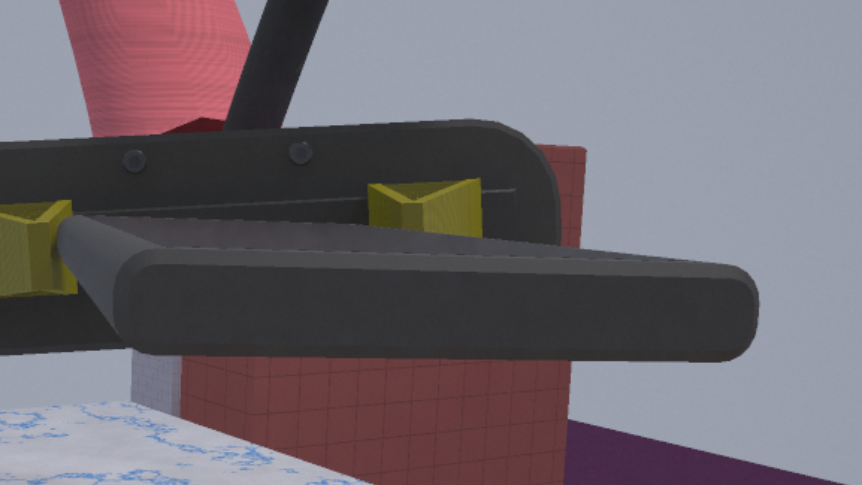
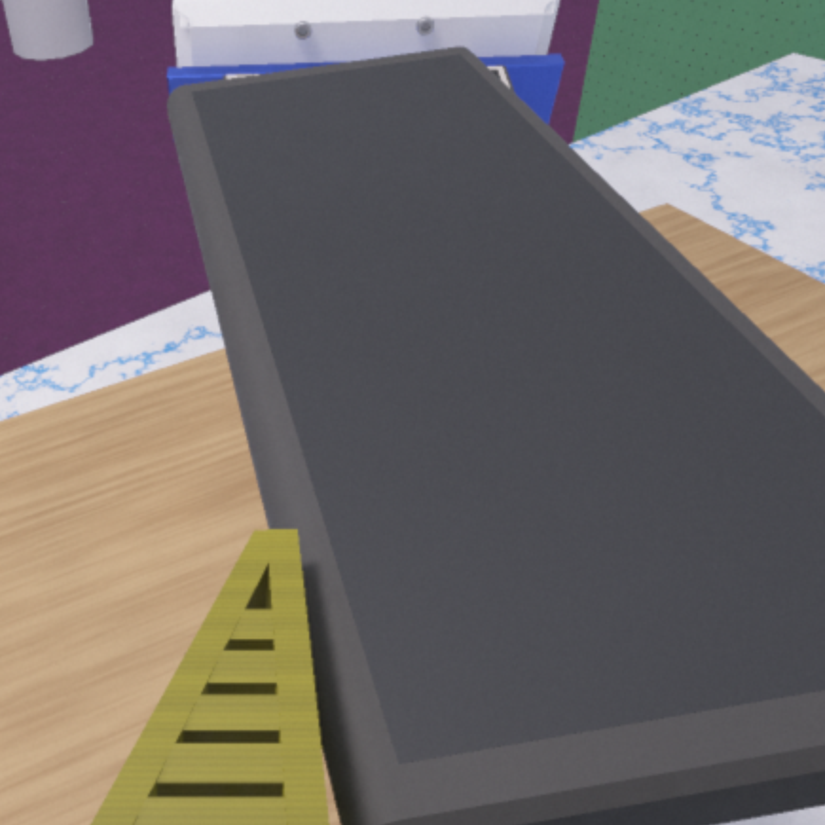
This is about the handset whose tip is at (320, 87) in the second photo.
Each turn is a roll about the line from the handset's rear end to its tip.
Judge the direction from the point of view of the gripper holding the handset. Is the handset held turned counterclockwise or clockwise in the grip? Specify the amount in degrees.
Counterclockwise, 5 degrees
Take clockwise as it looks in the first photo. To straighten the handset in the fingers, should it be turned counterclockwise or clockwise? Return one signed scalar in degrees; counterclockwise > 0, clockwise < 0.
5
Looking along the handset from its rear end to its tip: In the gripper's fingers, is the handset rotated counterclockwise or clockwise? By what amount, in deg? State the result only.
Counterclockwise, 5 degrees
